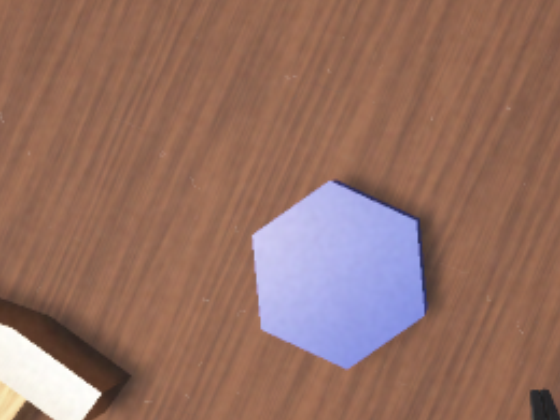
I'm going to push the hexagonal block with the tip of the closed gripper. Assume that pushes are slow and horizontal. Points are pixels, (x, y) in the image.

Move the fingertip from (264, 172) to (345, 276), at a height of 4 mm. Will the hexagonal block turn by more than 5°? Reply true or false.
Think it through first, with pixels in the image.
In the image, it goes mostly down.
The center of mass is at (342, 272).
The push's line passes through the center of mass.
Pushing down, through the center of mass, slides it with almost no turn.
Answer: false
